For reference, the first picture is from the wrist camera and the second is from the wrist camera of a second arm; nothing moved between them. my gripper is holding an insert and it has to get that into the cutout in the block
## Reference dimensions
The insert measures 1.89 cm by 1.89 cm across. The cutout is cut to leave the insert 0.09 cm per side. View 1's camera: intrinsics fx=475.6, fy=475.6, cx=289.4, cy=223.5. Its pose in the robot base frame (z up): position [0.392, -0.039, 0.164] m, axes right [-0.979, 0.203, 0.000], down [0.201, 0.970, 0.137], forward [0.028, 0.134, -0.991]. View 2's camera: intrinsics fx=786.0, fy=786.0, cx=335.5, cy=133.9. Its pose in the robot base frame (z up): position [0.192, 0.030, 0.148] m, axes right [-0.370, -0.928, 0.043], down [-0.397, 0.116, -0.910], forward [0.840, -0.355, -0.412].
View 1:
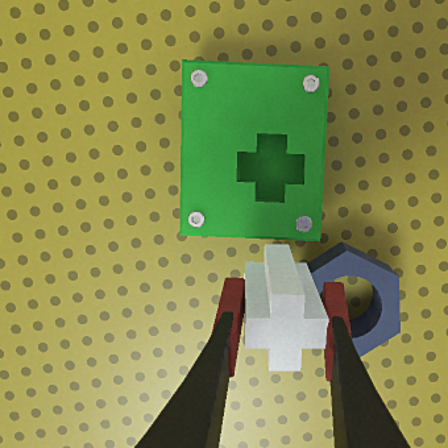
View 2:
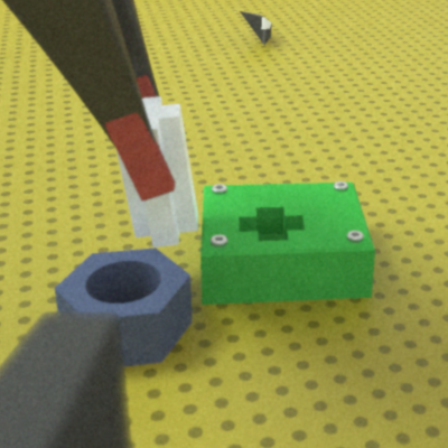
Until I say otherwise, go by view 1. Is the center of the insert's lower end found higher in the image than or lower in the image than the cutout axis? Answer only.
Lower

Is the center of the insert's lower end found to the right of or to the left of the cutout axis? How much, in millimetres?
Right, 1.3 mm

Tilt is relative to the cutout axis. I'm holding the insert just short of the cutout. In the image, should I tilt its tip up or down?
Down

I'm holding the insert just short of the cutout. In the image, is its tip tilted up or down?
Up

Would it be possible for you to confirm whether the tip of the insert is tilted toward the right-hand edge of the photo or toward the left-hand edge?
It is tilted toward the left-hand edge.

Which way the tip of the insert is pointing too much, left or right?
It points too much to the left.
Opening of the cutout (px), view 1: (270, 168)
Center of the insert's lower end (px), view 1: (275, 273)
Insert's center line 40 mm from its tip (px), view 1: (286, 333)
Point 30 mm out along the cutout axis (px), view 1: (266, 170)
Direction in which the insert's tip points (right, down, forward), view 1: [-0.09, -0.24, 0.97]
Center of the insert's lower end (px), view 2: (167, 226)
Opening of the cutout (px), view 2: (271, 223)
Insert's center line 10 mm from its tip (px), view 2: (162, 200)
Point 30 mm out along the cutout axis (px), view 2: (272, 137)
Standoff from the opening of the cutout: 1.5 mm
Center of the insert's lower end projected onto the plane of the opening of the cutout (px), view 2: (167, 230)
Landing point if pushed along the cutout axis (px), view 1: (275, 272)
